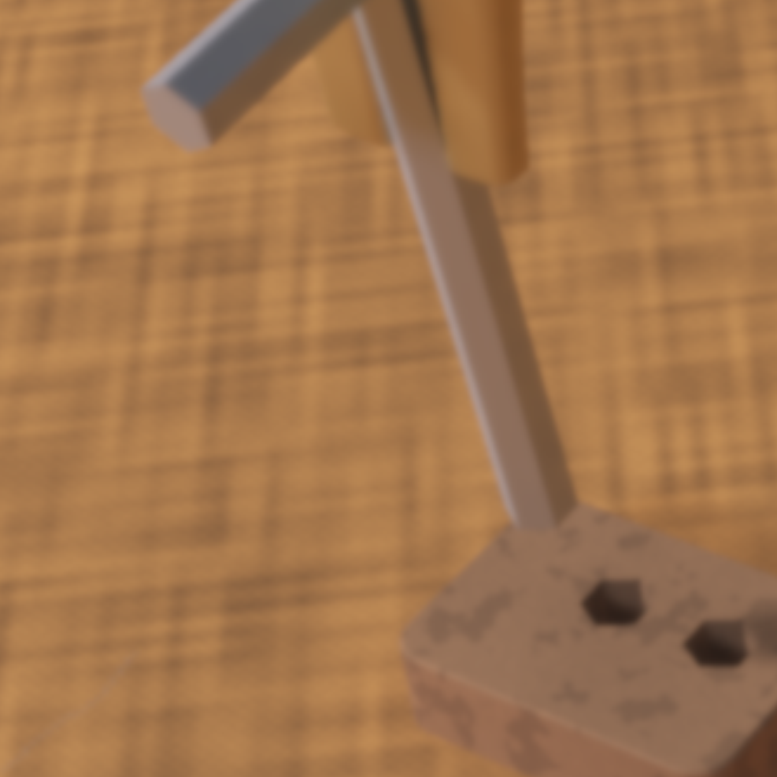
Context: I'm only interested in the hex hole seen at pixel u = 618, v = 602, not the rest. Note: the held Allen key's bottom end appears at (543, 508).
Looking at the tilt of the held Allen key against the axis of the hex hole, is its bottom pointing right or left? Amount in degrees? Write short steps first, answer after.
Bottom at (543, 508)
50 mm back along its center line: (424, 108)
If it were straight, that would be at (473, 62)
The difference has a component of 54.3 px left
At about 12.0 px/mm, that's 54.3 / 12.0 = 4.5 mm
Its top leans asin(4.5 / 50) = 5° that way, so its bottom points right
=> Right, 5°
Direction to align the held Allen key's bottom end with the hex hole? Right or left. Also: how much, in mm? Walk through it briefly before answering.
Bottom at (543, 508), hex hole at (618, 602)
Gap along the axis ≈ 15.8 mm
Pushed straight in, it lands at (562, 632)
Its miss has a component of 59.4 px left
Scale that way ≈ 10.4 px/mm
Offset = 59.4 / 10.4 = 5.7 mm
=> Right, 5.7 mm
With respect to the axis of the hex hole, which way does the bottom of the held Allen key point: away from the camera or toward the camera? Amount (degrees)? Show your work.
Bottom at (543, 508)
50 mm back along its center line: (424, 108)
If it were straight, that would be at (473, 62)
The difference has a component of 33.6 px toward the camera
At about 6.6 px/mm, that's 33.6 / 6.6 = 5.1 mm
Its top leans asin(5.1 / 50) = 6° that way, so its bottom points away from the camera
=> Away, 6°
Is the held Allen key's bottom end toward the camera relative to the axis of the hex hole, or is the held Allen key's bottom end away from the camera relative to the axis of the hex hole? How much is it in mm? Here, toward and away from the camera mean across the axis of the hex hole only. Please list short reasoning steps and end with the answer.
Bottom at (543, 508), hex hole at (618, 602)
Gap along the axis ≈ 15.8 mm
Pushed straight in, it lands at (562, 632)
Its miss has a component of 21.1 px toward the camera
Scale that way ≈ 7.01 px/mm
Offset = 21.1 / 7.01 = 3.0 mm
=> Toward, 3.0 mm
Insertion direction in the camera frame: [0.07, 0.78, 0.62]
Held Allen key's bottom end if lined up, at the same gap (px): (600, 478)
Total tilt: 8°
